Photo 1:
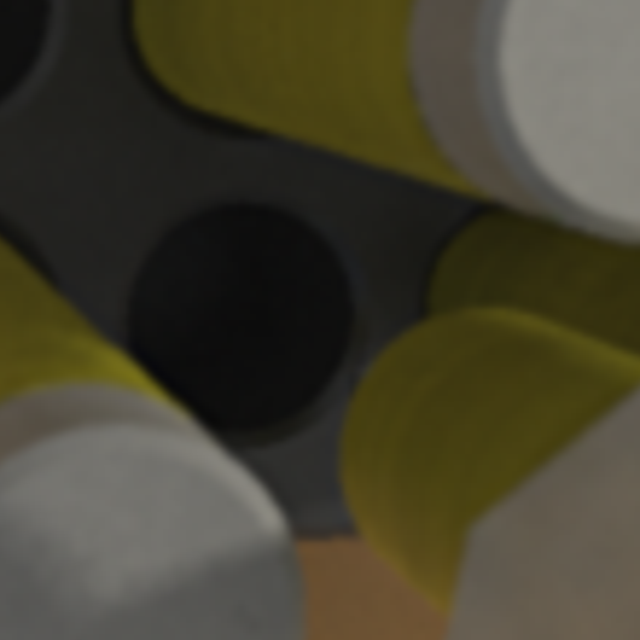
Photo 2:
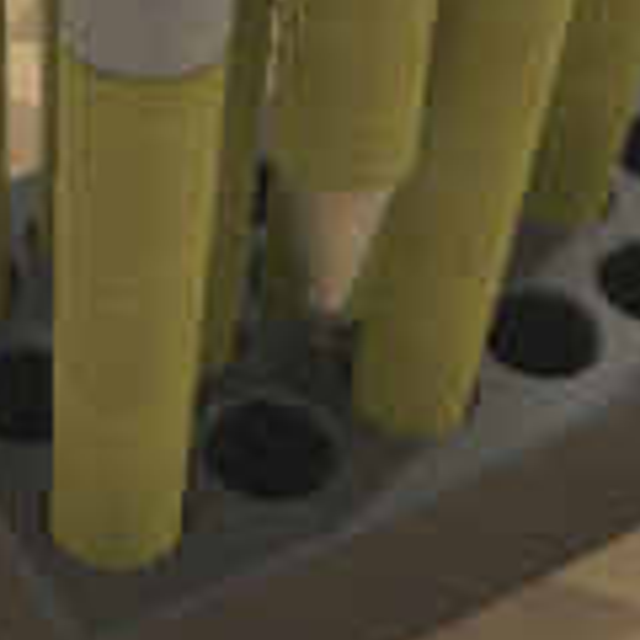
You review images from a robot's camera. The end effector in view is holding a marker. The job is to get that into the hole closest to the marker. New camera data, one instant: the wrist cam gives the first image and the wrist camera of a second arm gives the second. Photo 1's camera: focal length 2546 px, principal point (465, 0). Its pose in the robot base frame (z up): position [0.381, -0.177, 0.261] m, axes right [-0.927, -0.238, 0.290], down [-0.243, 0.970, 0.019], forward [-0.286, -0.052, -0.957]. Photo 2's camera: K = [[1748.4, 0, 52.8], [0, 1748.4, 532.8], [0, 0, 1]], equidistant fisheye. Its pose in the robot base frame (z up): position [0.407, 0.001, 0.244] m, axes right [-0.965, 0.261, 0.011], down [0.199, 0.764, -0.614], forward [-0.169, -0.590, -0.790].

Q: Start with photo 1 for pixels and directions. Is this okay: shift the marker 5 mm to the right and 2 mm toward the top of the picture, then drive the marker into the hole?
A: No. That move goes the wrong way. Shift the marker 5 mm to the left and 2 mm toward the top of the picture. Then slide it straight in.

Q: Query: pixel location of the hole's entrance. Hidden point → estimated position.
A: (244, 319)

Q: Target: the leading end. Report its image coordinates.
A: (358, 377)

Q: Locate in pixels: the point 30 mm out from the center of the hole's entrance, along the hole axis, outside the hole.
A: (326, 375)

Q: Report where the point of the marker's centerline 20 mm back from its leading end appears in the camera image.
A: (420, 415)

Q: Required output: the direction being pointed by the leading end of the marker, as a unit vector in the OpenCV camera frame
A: [-0.26, 0.01, 0.97]

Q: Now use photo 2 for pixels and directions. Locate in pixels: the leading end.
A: (319, 343)

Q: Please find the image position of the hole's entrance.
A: (269, 444)

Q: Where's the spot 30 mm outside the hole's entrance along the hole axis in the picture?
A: (291, 303)

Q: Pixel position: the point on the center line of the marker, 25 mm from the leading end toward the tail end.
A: (334, 212)

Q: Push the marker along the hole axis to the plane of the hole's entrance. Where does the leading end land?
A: (301, 441)

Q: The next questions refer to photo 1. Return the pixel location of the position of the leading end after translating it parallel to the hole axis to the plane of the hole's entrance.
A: (297, 338)
